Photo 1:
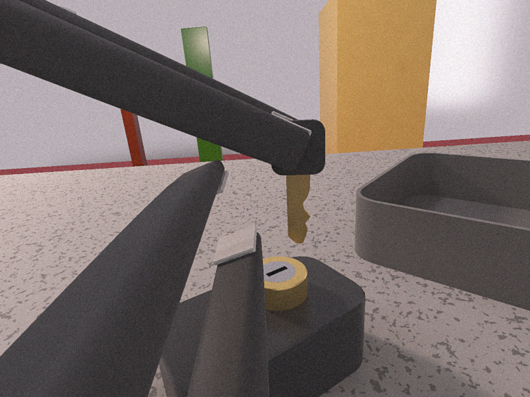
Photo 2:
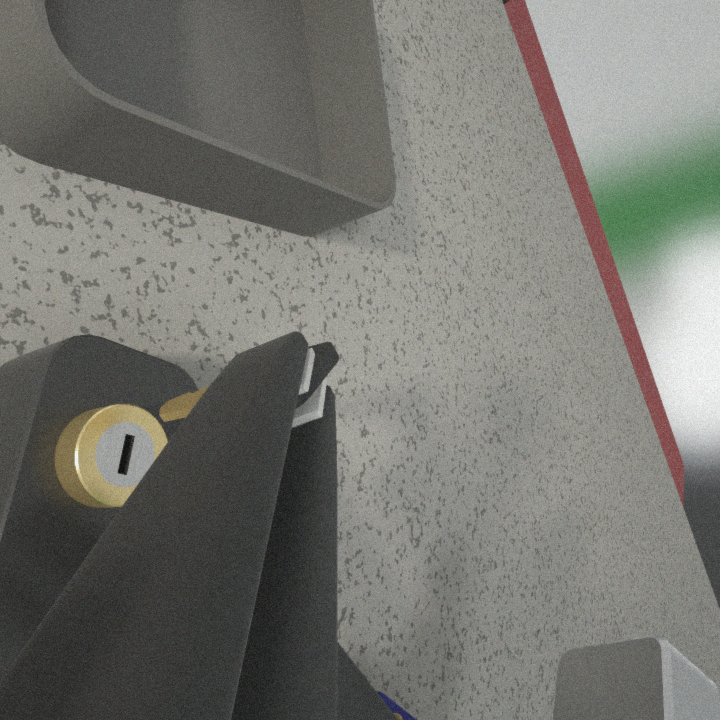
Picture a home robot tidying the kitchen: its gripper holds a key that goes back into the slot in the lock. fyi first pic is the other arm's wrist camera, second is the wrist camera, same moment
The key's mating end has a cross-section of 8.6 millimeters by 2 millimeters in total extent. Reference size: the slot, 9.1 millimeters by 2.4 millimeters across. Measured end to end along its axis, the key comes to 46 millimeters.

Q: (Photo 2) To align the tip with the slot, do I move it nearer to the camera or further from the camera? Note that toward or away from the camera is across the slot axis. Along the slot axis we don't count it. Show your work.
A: Photo 2: tip at (166, 408), slot at (126, 454)
Photo 1: tip at (299, 242), slot at (276, 271)
Let g be the gap along the axis, d the offset away from photo 2's camera, and s the offset downward in photo 2
s ≈ -8.9 mm
In photo 2 it looks 9.1 mm out along the axis: 0.52 g + 0.85 d + 0.05 s = 9.1
In photo 1 it looks 10.4 mm out along the axis: 0.84 g - 0.32 d - 0.44 s = 10.4
Solving: g = 9.7 mm, d = 5.3 mm
Answer: nearer
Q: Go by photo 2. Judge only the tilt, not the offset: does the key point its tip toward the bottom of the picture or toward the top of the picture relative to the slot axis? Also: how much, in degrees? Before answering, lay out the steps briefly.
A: Tip at (166, 408)
30 mm back along its center line: (258, 386)
If it were straight, that would be at (258, 390)
The difference has a component of 3.6 px toward the top of the picture
At about 5.12 px/mm, that's 3.6 / 5.12 = 0.7 mm
Its back end leans asin(0.7 / 30) = 1° that way, so its tip points toward the bottom of the picture
Answer: down, 1°
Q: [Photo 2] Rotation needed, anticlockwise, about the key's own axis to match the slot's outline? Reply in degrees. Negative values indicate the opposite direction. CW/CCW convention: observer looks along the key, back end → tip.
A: 37
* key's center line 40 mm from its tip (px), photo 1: (297, 138)
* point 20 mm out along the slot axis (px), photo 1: (273, 224)
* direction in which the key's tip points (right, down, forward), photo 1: [0.05, 0.94, 0.33]
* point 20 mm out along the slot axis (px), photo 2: (179, 447)
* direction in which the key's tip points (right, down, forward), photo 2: [-0.79, 0.19, 0.59]
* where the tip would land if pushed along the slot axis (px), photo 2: (141, 412)
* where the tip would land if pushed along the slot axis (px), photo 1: (300, 264)
